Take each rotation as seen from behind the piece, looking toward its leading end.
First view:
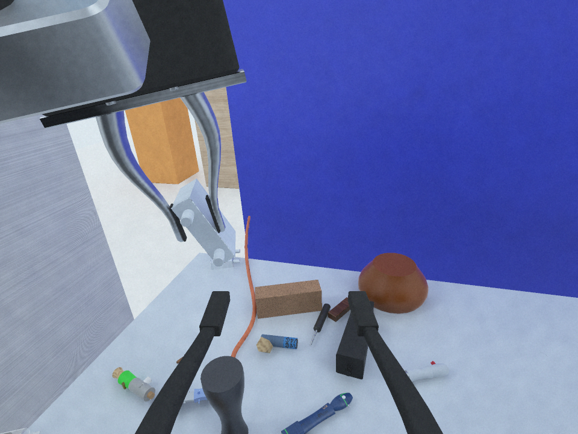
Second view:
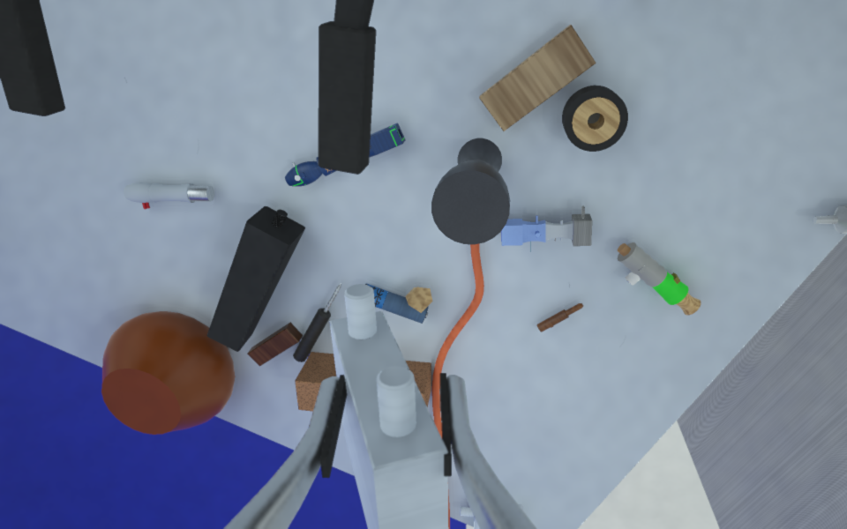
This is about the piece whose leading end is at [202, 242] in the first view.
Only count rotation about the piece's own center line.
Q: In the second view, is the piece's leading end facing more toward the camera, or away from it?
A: Toward

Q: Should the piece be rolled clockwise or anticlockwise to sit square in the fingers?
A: Anticlockwise
